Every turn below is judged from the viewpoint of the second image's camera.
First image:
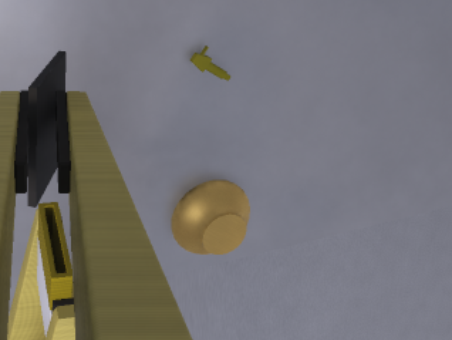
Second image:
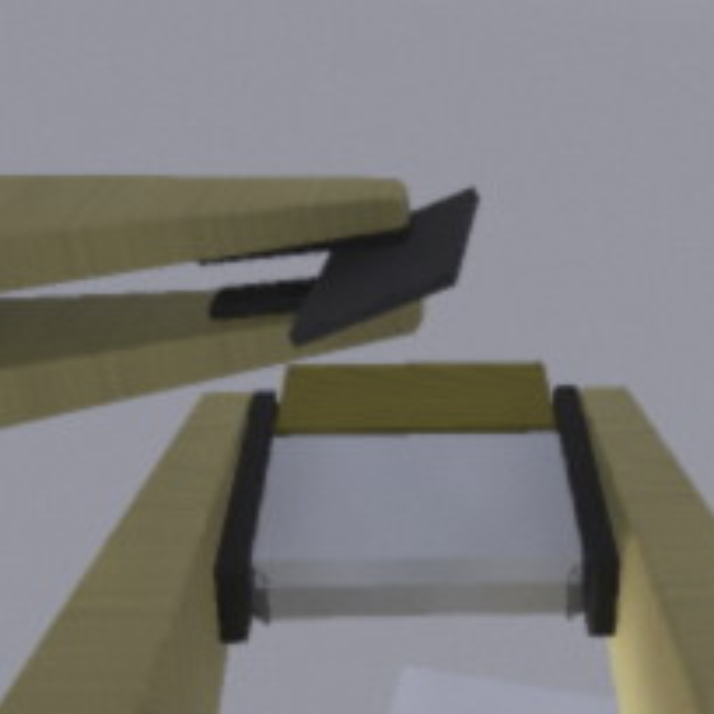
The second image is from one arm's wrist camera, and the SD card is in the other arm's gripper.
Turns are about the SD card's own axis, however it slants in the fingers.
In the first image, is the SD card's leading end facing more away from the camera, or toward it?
away
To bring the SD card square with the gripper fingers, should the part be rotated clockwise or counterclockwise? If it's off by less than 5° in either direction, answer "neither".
clockwise
